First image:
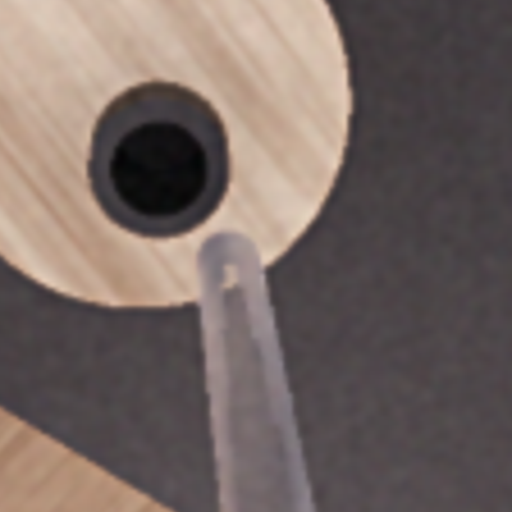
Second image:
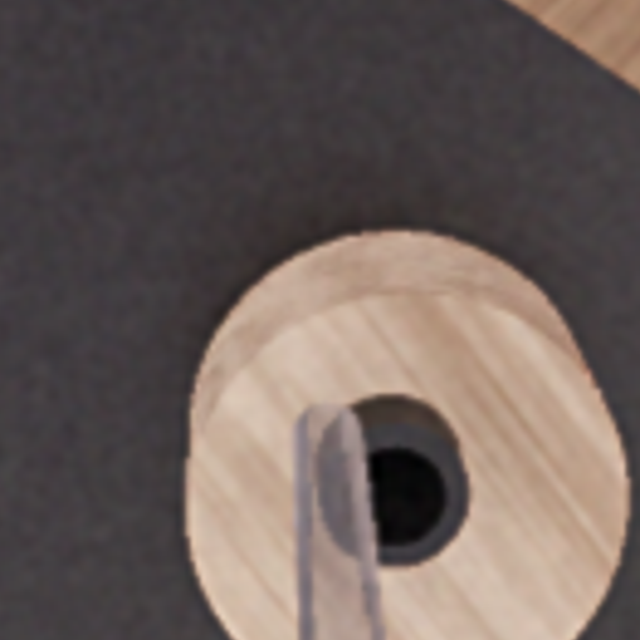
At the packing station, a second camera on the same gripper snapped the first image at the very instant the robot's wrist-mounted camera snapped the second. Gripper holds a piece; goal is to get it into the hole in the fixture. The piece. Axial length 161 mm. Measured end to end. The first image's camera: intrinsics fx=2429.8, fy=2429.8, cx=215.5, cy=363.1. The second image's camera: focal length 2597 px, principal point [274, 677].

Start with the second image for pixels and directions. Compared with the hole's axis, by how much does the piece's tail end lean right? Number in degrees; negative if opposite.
-1
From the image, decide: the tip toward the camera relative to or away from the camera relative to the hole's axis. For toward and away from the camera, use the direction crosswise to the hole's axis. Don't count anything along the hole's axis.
toward
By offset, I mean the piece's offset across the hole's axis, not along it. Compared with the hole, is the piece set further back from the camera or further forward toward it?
Further forward
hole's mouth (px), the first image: [159, 169]
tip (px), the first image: [228, 261]
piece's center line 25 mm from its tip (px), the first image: [236, 314]
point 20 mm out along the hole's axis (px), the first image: [158, 204]
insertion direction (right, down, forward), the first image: [-0.02, -0.29, 0.96]
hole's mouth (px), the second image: [394, 497]
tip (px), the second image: [326, 436]
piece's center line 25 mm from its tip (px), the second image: [331, 505]
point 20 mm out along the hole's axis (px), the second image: [405, 553]
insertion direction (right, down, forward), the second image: [-0.02, -0.38, 0.92]
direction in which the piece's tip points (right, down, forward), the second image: [0.00, -0.38, 0.93]
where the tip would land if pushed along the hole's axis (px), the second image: [323, 416]
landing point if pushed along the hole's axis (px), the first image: [226, 245]
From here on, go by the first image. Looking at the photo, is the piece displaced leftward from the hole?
No
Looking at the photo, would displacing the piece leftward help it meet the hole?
Yes
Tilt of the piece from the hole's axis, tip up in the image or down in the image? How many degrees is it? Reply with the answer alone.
0°
